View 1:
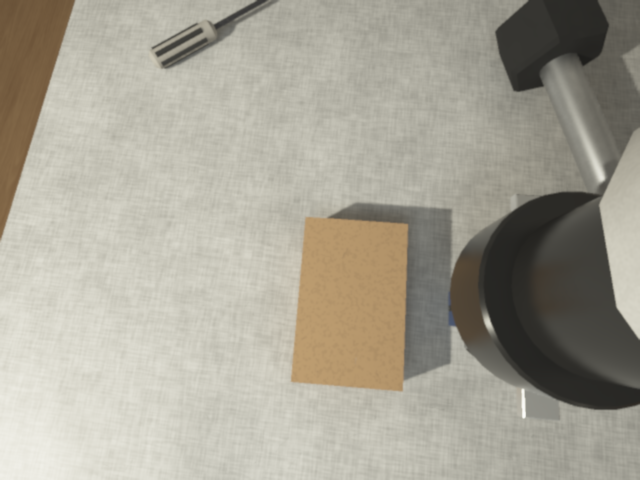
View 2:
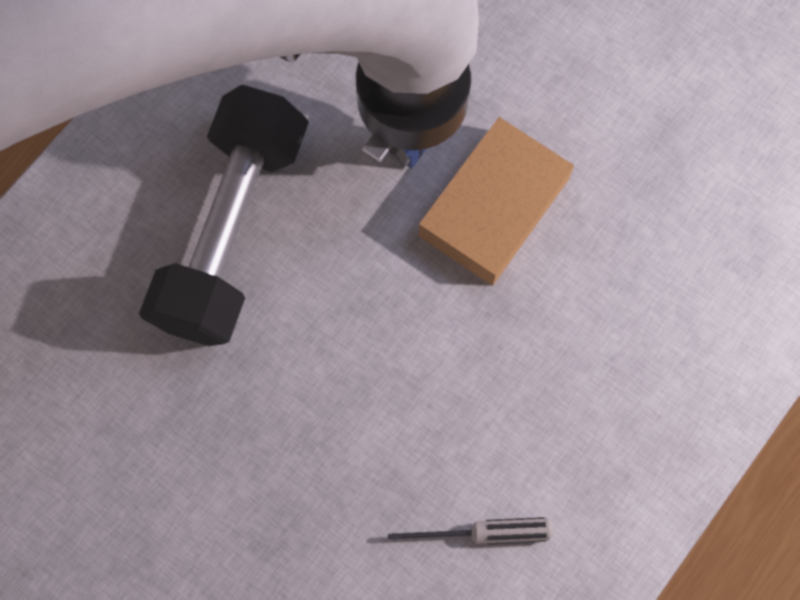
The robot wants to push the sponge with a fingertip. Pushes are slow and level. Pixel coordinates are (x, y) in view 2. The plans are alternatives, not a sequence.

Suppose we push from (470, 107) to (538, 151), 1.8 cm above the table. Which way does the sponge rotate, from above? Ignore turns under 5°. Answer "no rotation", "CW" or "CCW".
CW

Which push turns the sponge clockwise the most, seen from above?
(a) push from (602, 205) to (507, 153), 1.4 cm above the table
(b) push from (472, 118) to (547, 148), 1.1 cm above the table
(b)

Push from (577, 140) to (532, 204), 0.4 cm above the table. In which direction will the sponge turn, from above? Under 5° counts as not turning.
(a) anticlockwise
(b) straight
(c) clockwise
c

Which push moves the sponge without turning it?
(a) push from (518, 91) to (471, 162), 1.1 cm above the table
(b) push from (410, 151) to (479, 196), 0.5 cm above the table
(b)

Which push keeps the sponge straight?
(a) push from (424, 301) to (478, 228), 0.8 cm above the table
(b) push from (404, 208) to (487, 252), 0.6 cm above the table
(a)

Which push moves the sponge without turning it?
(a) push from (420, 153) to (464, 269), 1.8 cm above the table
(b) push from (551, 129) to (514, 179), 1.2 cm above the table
(b)
